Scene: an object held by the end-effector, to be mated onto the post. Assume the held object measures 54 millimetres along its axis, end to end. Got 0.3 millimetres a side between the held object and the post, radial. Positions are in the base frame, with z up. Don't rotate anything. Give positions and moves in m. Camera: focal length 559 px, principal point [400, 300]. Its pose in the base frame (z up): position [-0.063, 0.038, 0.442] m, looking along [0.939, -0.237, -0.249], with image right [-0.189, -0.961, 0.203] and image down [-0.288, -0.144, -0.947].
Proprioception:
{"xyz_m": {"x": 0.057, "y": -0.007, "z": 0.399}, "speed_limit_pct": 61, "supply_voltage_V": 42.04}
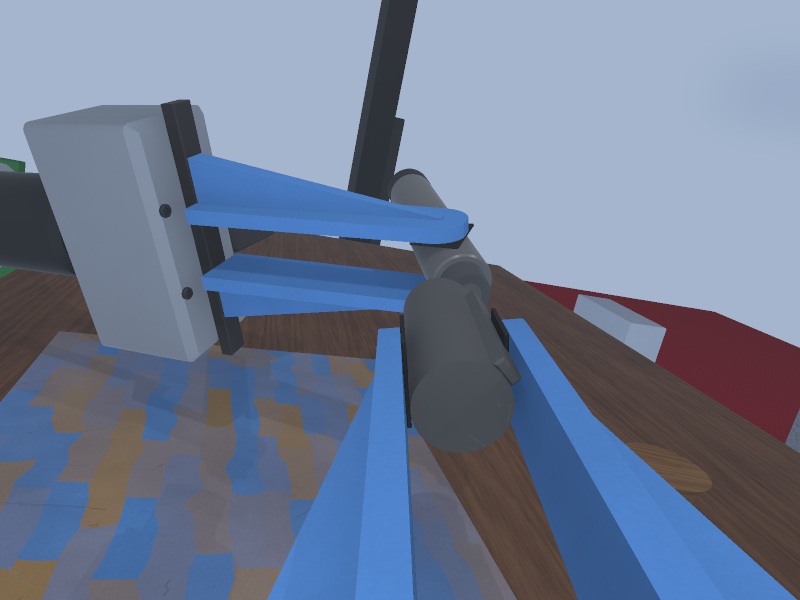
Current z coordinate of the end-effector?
0.399
